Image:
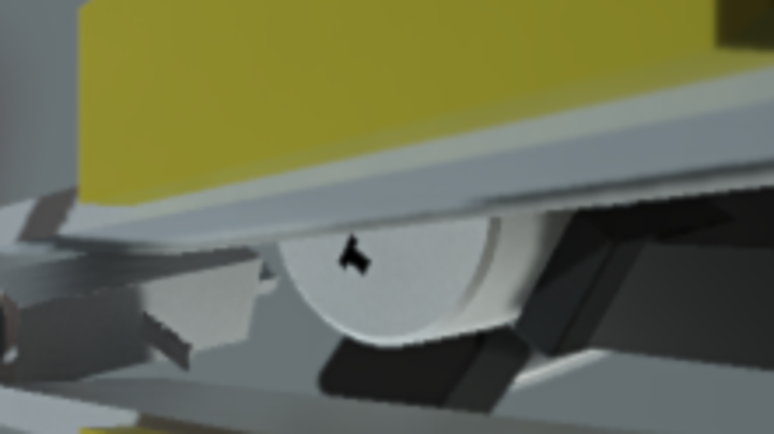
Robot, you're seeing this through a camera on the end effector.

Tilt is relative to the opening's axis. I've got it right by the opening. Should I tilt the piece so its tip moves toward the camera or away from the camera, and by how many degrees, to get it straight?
Tip away from the camera, 2°
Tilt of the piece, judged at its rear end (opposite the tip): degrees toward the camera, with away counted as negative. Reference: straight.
-2°
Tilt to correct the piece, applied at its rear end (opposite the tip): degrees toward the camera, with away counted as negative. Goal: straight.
2°
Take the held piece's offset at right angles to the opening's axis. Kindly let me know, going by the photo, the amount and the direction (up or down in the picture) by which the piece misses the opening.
Down, 0.7 mm
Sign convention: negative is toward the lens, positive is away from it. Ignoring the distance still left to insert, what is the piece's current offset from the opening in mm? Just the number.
-0.9
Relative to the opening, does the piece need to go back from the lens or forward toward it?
Back from the lens, 0.9 mm.
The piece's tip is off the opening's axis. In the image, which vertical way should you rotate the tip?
Down
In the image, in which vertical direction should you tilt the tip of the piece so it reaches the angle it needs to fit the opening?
Down
